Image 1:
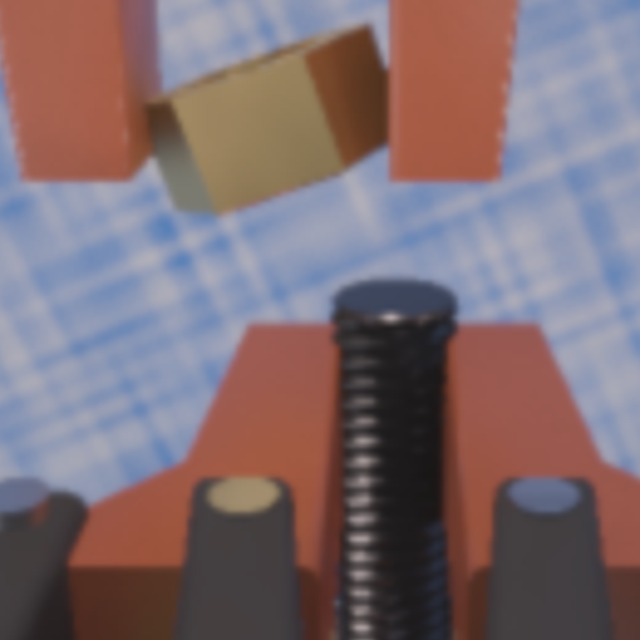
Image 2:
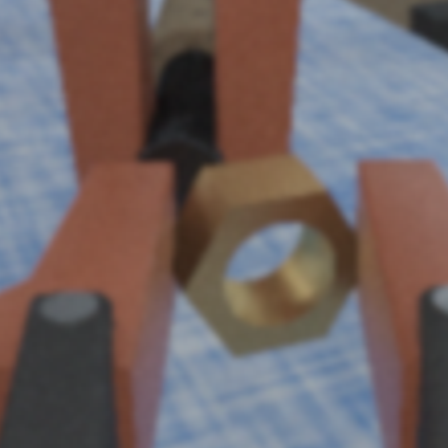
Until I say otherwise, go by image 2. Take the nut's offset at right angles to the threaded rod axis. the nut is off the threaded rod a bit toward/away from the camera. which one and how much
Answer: away, 0.9 mm
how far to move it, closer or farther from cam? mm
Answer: closer, 0.9 mm
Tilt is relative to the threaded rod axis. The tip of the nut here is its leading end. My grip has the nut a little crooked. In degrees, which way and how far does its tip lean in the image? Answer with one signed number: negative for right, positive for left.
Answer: 19.3°
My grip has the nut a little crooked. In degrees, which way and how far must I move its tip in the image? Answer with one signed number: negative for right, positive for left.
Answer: -19.3°
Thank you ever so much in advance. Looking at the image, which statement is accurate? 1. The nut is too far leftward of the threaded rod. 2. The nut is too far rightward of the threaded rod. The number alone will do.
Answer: 2
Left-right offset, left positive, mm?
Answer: -9.3 mm
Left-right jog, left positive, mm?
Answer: 9.3 mm
